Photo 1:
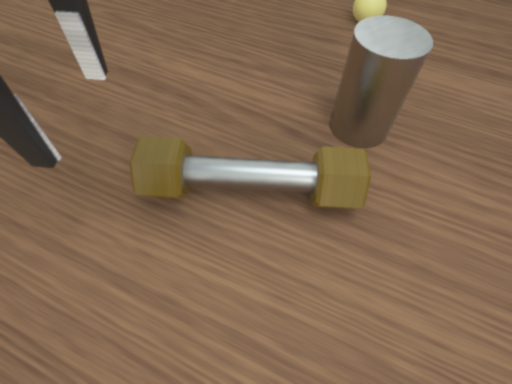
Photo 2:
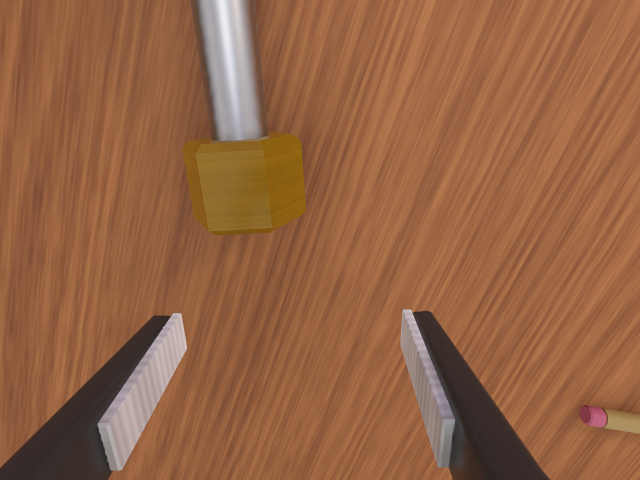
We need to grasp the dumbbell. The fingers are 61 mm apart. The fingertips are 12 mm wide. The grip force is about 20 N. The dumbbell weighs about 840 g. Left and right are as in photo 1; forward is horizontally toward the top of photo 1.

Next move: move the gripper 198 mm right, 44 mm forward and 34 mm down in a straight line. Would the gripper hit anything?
Yes.
